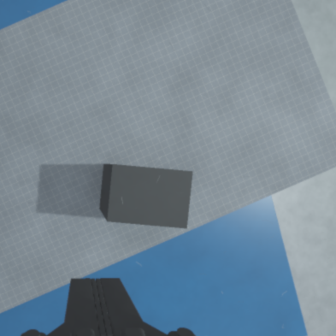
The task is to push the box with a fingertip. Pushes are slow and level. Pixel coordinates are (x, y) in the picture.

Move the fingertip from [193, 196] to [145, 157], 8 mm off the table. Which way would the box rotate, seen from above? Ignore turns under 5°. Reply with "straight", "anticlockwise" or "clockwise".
anticlockwise
